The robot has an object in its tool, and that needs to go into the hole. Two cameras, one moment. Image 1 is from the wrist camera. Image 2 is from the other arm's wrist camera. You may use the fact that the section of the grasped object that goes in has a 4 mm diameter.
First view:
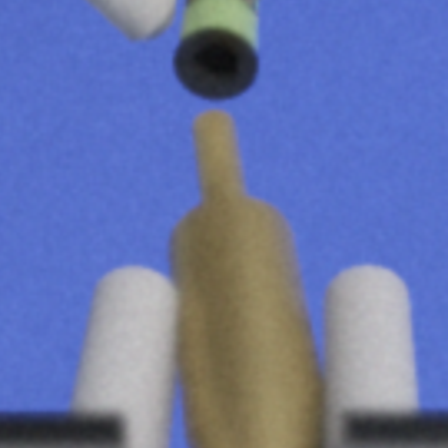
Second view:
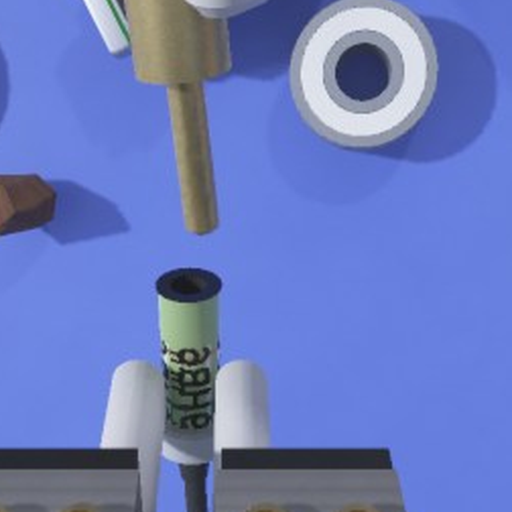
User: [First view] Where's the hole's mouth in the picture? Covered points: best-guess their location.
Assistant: (215, 64)
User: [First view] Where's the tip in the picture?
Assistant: (213, 124)
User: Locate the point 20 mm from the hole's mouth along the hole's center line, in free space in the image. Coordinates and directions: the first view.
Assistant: (203, 191)
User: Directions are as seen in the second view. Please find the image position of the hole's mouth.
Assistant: (188, 285)
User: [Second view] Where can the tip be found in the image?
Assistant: (203, 230)
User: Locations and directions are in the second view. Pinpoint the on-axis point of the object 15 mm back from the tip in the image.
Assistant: (186, 99)
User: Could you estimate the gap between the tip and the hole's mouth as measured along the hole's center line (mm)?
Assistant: 6.1 mm
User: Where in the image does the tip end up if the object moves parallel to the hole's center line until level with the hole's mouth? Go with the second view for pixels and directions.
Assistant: (203, 276)
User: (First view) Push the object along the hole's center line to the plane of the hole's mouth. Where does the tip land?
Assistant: (216, 88)
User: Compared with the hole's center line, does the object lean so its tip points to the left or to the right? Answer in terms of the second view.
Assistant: Right
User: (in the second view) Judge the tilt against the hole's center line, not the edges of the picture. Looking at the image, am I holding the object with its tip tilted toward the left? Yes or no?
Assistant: No
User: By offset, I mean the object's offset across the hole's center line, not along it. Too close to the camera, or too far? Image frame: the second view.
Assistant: Too far.
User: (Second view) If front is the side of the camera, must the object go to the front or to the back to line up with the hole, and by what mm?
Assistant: To the front, 1.9 mm.
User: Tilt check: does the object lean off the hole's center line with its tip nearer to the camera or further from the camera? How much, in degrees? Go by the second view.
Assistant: Nearer, 5.2 degrees
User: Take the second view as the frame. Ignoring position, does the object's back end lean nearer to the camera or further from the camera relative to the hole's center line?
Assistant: Further
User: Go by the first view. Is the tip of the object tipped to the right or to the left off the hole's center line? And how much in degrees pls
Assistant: Left, 7.6 degrees
